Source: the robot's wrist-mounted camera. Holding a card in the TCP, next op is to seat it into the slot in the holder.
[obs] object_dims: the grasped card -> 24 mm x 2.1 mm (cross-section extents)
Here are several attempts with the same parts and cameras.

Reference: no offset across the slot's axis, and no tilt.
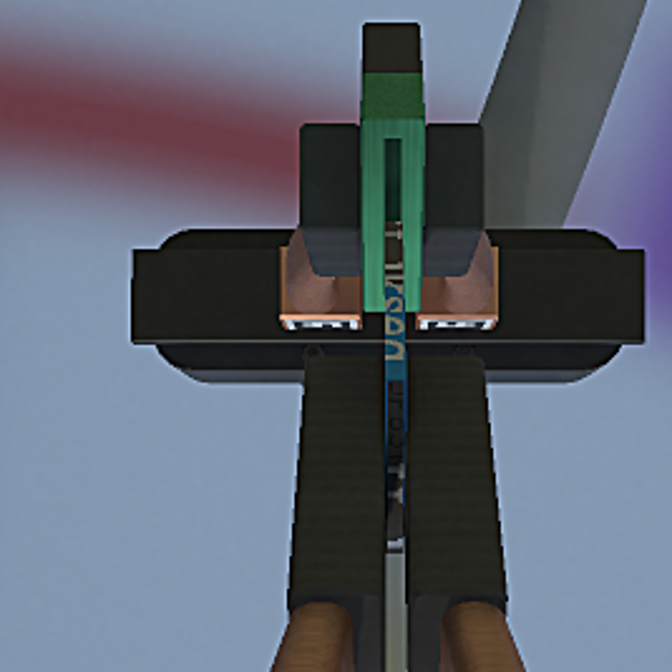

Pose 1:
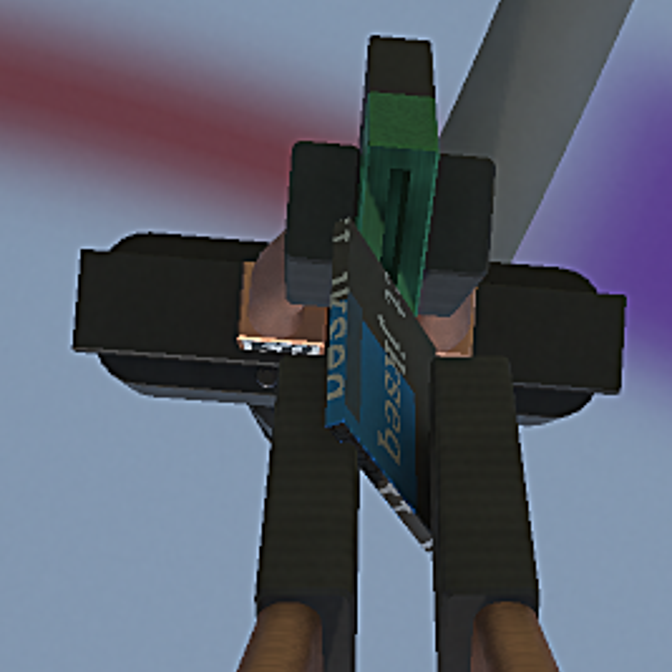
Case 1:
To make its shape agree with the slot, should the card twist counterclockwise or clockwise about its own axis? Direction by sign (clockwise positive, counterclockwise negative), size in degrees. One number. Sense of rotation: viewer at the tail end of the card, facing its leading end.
32
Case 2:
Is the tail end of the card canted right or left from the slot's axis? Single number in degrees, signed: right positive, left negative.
0
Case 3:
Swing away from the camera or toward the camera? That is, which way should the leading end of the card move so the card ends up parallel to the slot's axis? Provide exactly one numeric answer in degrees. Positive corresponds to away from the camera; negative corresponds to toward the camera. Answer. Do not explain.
10
